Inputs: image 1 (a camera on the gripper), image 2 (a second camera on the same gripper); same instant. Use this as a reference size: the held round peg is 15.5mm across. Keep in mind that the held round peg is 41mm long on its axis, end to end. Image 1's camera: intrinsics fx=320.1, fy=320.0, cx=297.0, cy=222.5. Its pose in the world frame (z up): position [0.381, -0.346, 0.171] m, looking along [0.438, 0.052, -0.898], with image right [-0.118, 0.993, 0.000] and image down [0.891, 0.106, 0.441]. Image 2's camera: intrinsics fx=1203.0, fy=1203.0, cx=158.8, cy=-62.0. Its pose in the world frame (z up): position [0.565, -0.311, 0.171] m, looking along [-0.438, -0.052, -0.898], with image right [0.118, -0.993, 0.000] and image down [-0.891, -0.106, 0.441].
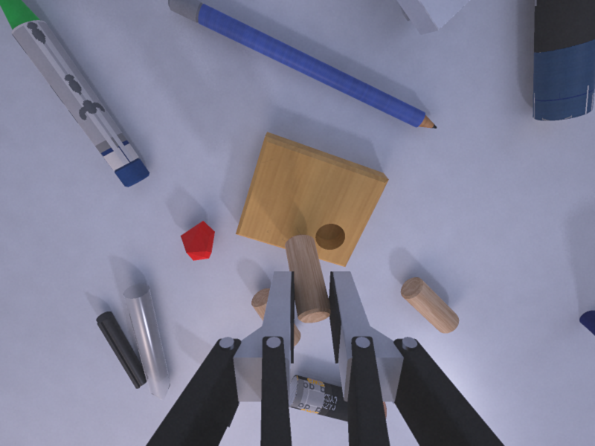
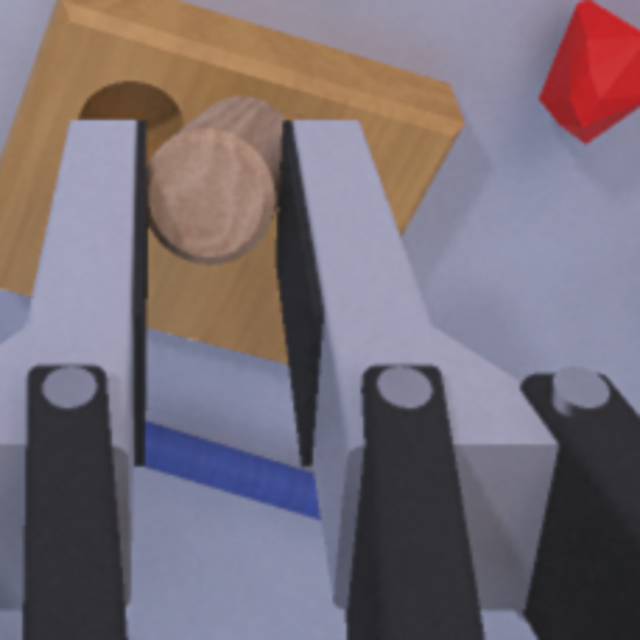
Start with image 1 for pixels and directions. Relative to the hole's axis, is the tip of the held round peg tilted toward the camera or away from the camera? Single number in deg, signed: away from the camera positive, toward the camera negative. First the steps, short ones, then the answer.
Tip at (299, 241)
30 mm back along its center line: (310, 295)
If it were straight, that would be at (299, 275)
The difference has a component of 26.0 px away from the camera
At about 1.81 px/mm, that's 26.0 / 1.81 = 14.4 mm
Its tail end leans asin(14.4 / 30) = 29° that way, so its tip points toward the camera
So: -29

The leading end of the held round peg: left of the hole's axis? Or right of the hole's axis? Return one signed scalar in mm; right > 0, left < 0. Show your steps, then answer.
Tip at (299, 241), hole at (330, 237)
Gap along the axis ≈ 5.4 mm
Pushed straight in, it lands at (299, 236)
Its miss has a component of 30.9 px left
Scale that way ≈ 1.88 px/mm
Offset = 30.9 / 1.88 = 16.4 mm
So: -16.4

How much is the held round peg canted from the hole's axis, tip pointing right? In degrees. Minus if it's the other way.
-7

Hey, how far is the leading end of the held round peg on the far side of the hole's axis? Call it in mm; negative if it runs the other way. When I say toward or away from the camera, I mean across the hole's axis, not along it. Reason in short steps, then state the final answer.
Image 1: tip at (299, 241), hole at (330, 237)
Image 2: tip at (243, 148), hole at (130, 125)
Let g be the gap along the axis, d the offset away from image 1's camera, and s the offset to the right in image 1
s ≈ -16.4 mm
In image 1 it looks -0.6 mm out along the axis: 0.49 g + 0.87 d + 0.09 s = -0.6
In image 2 it looks 2.7 mm out along the axis: 0.57 g - 0.81 d + 0.12 s = 2.7
Solving: g = 5.3 mm, d = -2.0 mm
So: -2.0

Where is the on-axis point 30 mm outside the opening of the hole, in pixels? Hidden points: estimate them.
(336, 269)

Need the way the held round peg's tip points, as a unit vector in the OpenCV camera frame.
[-0.17, -0.80, 0.58]

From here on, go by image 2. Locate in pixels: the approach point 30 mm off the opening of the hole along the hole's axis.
(125, 262)

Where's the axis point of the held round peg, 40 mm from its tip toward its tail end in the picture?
(206, 197)

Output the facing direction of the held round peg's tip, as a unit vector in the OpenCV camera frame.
[0.17, 0.03, 0.98]

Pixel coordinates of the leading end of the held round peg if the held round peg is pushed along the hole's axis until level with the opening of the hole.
(240, 127)
